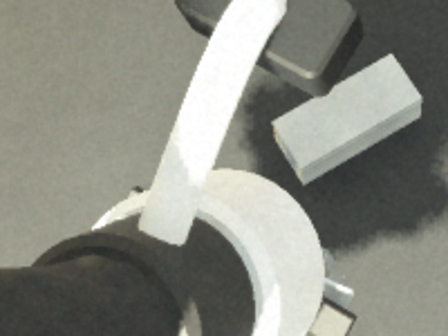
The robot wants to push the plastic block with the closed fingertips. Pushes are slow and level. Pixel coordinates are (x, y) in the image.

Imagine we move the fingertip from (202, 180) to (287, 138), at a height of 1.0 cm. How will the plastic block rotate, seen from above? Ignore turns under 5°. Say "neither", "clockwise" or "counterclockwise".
neither
